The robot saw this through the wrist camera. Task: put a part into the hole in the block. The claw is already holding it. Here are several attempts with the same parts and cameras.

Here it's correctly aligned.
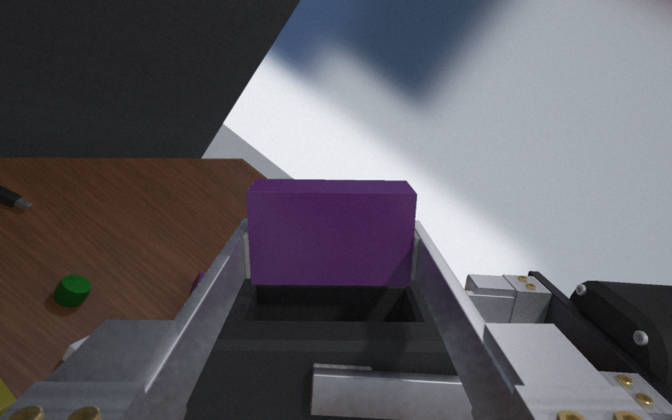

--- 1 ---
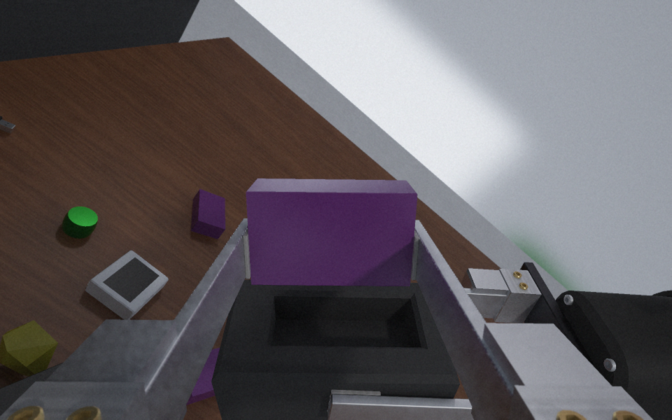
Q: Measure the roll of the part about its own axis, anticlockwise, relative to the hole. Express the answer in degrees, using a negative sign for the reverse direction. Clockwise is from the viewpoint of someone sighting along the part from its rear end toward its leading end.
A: -1
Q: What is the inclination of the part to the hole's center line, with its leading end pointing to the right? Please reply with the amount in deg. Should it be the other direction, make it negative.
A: 3
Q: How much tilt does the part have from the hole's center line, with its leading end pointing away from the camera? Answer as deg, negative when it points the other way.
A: -19
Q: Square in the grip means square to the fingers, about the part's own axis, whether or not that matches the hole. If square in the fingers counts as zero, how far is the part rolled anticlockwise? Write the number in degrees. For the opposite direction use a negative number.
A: 0
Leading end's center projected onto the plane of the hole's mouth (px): [328, 320]
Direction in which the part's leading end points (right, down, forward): [-0.01, 0.95, 0.30]
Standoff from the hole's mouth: 29.1 mm

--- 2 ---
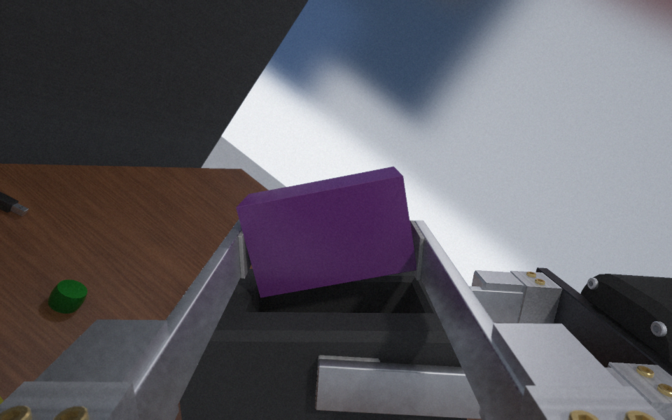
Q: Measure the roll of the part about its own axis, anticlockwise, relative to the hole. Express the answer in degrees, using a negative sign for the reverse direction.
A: 0
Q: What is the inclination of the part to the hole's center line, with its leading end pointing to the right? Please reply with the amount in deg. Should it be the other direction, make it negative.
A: 12
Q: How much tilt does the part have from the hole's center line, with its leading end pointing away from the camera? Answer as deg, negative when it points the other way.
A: 0
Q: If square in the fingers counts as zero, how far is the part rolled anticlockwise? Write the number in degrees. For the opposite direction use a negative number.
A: 0
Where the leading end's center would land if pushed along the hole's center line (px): [337, 288]
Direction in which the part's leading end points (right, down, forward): [0.19, 0.95, 0.26]
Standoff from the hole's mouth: 6.5 mm

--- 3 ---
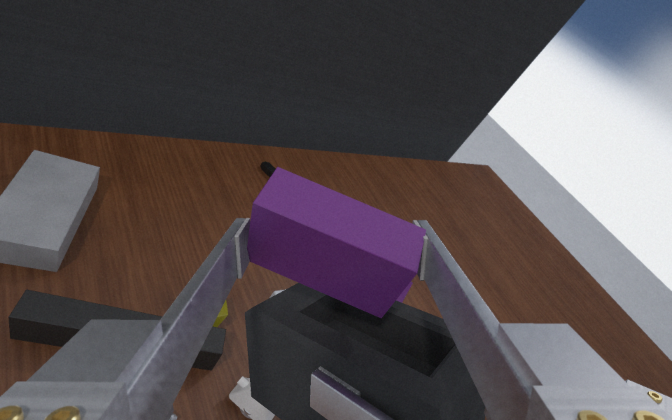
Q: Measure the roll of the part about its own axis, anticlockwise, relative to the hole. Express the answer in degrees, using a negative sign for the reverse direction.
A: 25
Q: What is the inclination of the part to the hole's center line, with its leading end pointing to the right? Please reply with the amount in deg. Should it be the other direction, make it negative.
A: -15
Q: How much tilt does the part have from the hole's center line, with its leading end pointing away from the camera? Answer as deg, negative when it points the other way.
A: 31
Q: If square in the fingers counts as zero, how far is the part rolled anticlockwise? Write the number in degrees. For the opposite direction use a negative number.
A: -18
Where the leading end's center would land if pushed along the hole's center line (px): [321, 320]
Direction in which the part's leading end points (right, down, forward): [-0.24, 0.63, 0.74]
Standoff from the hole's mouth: 24.4 mm

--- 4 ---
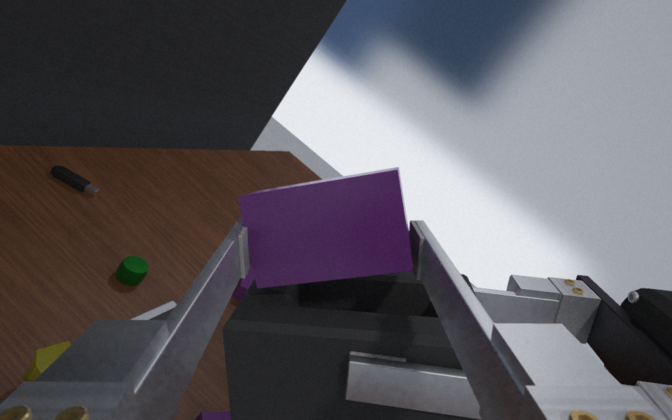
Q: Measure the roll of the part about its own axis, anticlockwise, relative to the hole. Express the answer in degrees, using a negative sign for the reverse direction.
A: -3
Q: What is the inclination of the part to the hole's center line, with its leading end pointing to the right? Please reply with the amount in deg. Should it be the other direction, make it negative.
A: 11
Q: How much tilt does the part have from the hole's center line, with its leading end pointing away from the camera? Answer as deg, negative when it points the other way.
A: -11
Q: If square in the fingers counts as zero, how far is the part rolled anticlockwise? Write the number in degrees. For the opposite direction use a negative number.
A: -11
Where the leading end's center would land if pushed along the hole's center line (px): [336, 299]
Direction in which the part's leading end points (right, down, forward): [0.18, 0.98, 0.13]
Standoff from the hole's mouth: 12.3 mm

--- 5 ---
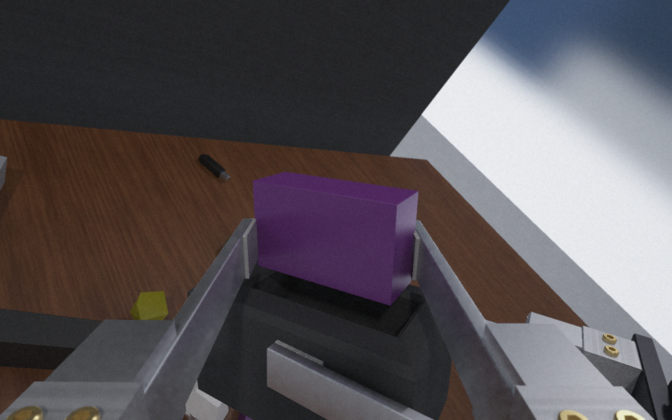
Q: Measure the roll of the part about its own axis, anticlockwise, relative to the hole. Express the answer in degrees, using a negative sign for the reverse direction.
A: 0
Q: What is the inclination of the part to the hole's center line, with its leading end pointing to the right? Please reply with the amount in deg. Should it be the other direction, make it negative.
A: 0
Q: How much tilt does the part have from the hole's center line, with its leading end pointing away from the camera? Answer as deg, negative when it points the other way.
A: 0
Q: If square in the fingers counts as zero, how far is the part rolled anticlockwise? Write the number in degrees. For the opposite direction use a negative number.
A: -31
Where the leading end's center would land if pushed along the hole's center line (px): [330, 291]
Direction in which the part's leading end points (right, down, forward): [-0.01, 0.95, 0.30]
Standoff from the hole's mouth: 7.8 mm

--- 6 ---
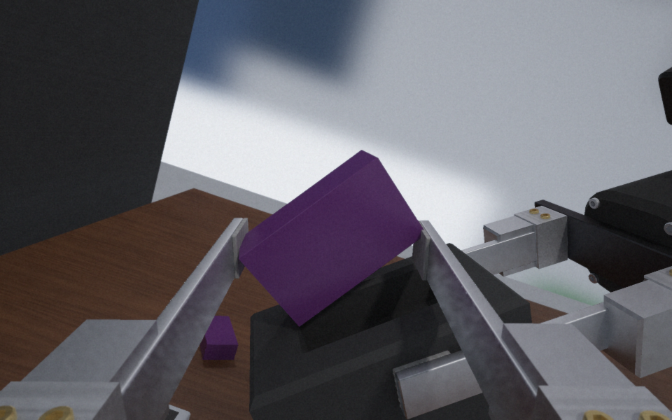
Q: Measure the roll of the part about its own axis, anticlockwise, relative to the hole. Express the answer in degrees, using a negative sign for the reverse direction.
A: 1
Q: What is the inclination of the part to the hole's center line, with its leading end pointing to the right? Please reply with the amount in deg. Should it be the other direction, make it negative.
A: 18
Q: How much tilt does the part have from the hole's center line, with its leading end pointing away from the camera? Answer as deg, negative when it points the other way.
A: 2
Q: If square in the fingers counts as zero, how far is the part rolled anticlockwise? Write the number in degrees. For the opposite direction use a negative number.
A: 14
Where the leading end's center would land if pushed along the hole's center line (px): [363, 292]
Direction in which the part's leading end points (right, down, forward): [0.55, 0.76, 0.35]
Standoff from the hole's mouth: 10.9 mm

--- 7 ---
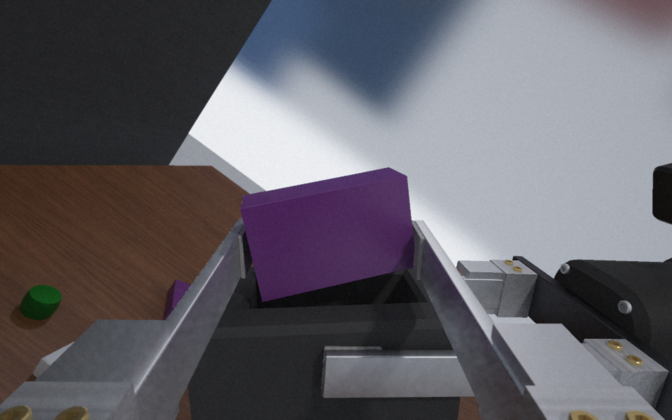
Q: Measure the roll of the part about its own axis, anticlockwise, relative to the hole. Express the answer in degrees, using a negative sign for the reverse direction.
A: 5
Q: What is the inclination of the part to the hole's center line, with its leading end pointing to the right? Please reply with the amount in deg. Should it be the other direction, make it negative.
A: 10
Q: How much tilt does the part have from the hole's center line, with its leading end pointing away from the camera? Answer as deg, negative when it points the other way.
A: 1
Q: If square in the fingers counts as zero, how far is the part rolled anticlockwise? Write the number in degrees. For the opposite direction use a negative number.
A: 10
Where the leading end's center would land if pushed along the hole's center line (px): [336, 290]
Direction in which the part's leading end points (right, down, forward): [0.16, 0.95, 0.29]
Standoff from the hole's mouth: 7.3 mm
